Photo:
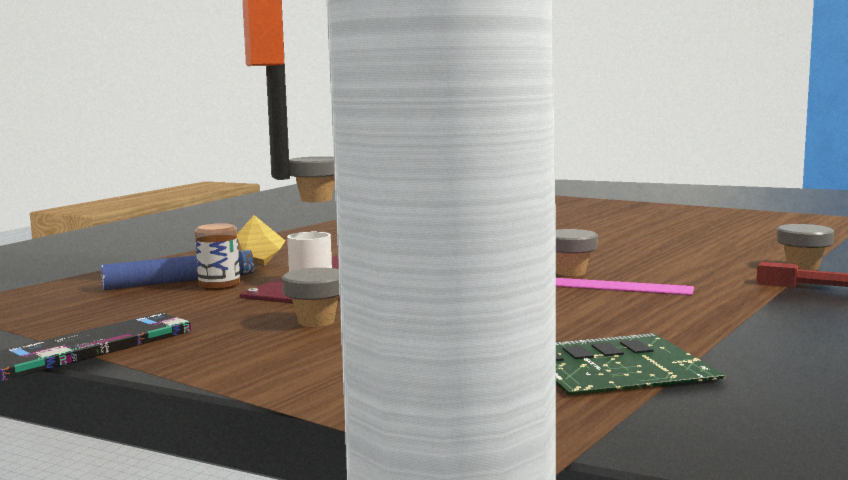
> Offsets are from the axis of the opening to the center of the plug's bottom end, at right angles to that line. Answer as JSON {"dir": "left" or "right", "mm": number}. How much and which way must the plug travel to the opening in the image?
{"dir": "left", "mm": 5.4}

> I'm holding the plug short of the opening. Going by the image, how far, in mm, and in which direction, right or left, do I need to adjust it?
5.4 mm, left

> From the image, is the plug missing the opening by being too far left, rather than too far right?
No
